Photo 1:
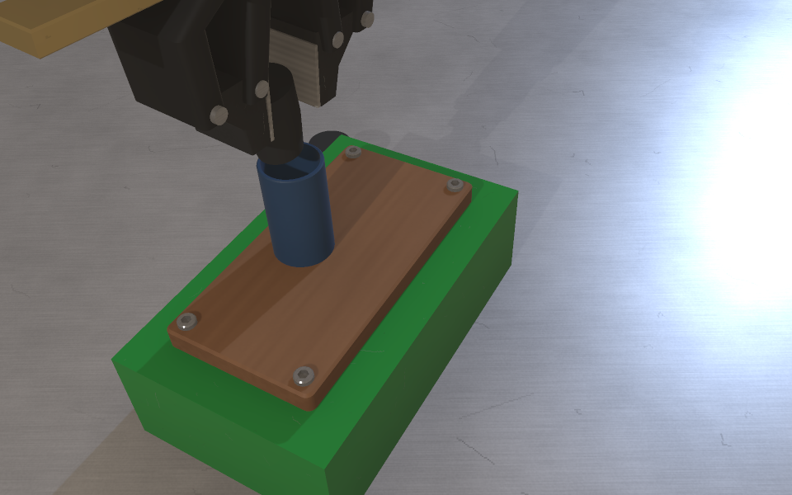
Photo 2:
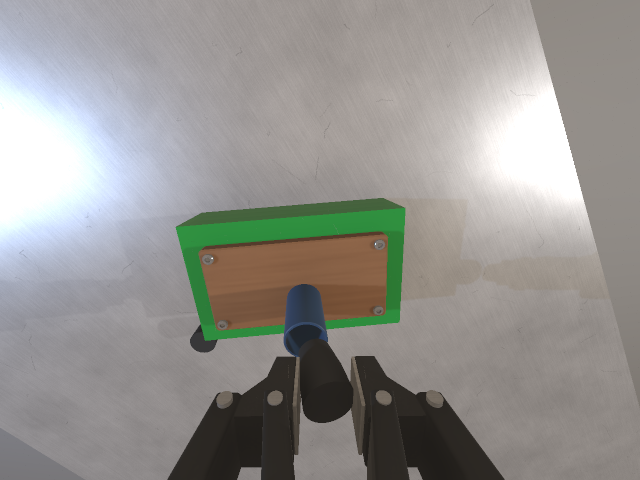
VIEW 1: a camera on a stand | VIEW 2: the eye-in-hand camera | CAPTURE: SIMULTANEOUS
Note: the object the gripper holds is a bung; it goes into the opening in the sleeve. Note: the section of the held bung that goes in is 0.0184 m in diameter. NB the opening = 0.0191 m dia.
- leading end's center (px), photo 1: (280, 147)
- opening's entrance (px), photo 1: (290, 160)
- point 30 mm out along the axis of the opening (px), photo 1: (276, 77)
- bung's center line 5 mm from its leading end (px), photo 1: (276, 135)
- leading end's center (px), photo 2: (314, 352)
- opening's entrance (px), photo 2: (305, 341)
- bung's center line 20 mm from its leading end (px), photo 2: (326, 391)
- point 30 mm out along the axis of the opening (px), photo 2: (308, 399)
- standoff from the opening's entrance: 7.4 mm
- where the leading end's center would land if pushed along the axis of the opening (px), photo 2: (313, 340)
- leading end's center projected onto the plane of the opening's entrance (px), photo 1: (283, 167)
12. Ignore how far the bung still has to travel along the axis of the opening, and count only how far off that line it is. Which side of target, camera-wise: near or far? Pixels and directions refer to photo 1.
Near.
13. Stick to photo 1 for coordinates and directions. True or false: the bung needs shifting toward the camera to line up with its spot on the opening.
False
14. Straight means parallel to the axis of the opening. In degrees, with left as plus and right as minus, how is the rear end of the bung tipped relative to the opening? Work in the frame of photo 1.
+7°
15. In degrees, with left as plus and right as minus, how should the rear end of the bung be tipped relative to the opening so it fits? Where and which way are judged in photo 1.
-7°
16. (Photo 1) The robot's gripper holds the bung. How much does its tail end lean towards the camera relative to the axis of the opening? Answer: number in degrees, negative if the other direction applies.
+6
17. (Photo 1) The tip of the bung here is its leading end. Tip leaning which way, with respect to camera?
Away from the camera.
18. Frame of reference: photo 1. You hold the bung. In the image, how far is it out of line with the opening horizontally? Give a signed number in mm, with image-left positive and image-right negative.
+2.4 mm
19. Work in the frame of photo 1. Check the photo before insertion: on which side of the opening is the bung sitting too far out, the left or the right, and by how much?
The left, 2.4 mm
